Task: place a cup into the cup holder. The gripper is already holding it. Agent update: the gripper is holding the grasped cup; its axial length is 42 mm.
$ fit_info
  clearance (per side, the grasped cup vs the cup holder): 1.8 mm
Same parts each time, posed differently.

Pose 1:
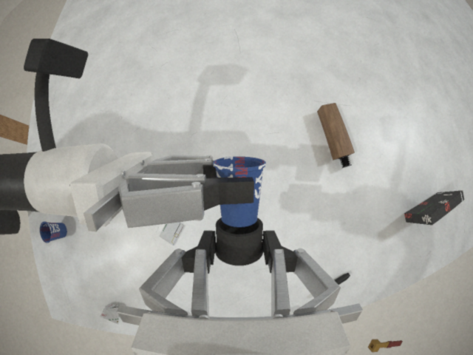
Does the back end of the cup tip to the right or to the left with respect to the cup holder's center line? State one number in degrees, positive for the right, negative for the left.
0
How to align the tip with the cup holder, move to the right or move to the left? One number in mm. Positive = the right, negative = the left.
0
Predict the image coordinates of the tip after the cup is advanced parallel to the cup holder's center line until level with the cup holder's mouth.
(239, 223)

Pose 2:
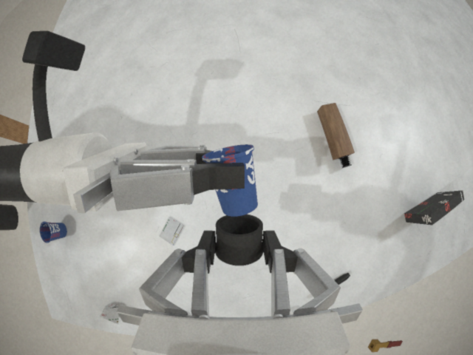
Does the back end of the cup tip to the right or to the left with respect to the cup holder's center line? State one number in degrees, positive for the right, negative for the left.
-12
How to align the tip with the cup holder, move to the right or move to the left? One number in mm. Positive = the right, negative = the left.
-1
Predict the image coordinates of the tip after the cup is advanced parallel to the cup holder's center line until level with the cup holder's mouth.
(240, 222)

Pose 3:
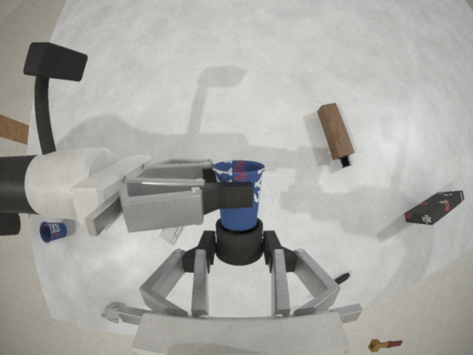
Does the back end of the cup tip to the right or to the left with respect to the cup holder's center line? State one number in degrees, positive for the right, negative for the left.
0
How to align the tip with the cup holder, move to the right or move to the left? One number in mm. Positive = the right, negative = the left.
0
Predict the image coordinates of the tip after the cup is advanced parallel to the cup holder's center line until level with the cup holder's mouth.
(238, 223)

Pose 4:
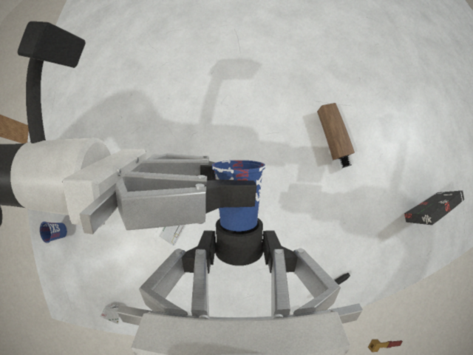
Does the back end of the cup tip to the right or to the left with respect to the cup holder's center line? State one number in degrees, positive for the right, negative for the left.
0
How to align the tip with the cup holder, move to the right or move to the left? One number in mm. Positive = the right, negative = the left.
0
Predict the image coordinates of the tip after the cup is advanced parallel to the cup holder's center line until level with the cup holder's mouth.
(238, 226)

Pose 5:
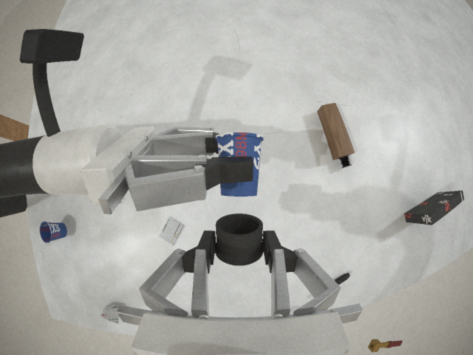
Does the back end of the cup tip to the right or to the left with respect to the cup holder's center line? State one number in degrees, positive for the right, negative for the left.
0
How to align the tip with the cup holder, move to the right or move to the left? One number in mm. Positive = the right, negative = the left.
0
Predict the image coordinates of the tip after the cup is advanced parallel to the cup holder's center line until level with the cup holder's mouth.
(238, 220)

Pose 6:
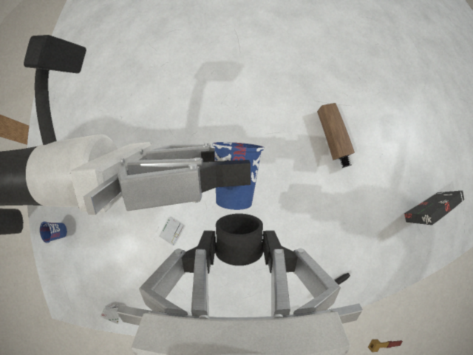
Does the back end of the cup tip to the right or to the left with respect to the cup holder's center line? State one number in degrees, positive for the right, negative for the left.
4
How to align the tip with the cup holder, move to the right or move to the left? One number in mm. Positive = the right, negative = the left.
4
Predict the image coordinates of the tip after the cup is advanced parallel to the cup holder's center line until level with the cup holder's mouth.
(234, 221)

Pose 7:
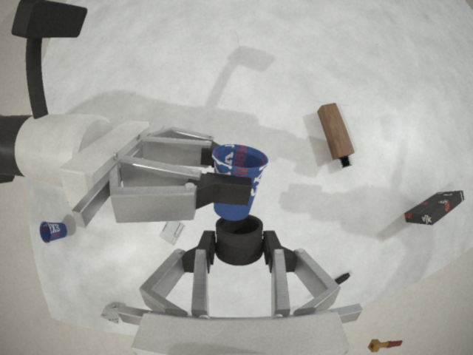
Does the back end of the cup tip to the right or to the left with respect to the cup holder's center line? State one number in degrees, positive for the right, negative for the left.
8
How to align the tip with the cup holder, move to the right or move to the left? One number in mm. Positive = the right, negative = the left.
6
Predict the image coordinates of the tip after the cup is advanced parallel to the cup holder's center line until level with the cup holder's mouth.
(231, 223)

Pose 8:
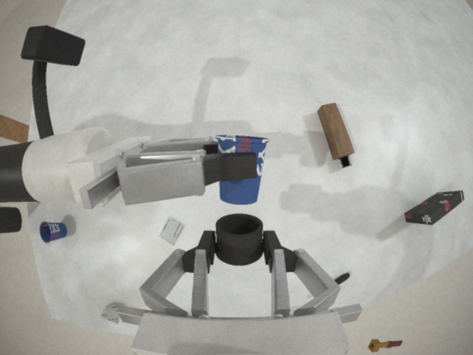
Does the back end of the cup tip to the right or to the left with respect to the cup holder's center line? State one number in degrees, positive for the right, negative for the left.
3
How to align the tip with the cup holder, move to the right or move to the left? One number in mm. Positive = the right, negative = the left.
1
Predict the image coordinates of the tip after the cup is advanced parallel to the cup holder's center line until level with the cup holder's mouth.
(238, 225)
